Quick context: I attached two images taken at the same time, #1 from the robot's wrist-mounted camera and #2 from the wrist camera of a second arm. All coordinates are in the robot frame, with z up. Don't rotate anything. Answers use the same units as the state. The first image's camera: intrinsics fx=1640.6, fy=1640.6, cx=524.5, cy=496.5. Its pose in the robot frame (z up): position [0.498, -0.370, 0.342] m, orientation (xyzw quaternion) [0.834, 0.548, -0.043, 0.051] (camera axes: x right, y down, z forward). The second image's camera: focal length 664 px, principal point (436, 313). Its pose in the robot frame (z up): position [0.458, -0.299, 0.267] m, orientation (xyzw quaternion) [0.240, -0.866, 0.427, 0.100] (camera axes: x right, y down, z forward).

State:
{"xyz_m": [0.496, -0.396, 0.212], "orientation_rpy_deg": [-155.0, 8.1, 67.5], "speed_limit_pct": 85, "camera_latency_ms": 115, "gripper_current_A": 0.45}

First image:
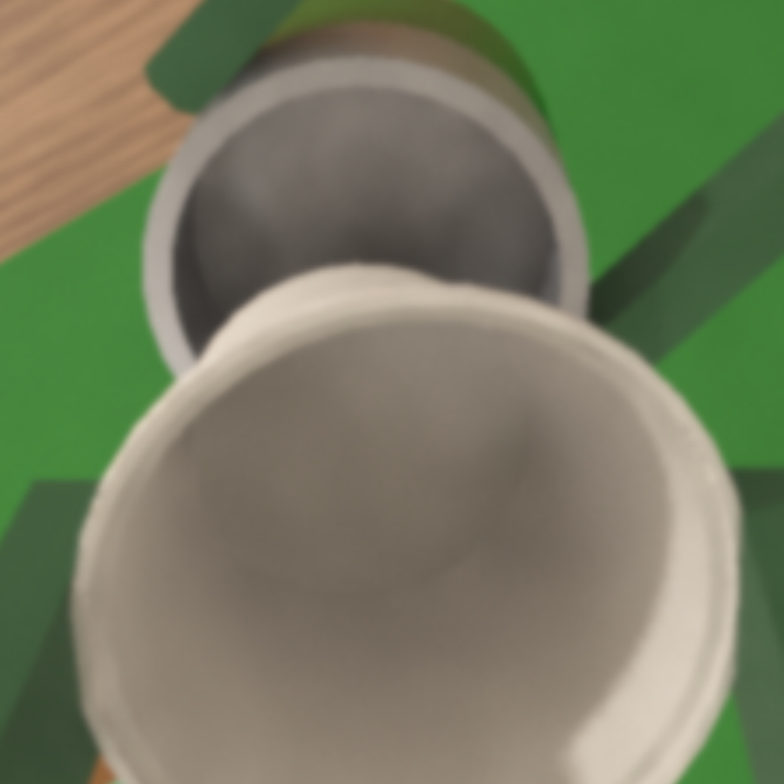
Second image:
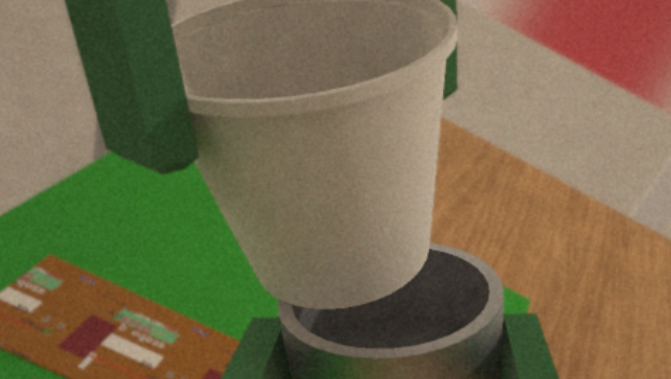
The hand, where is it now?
[0.496, -0.396, 0.212]
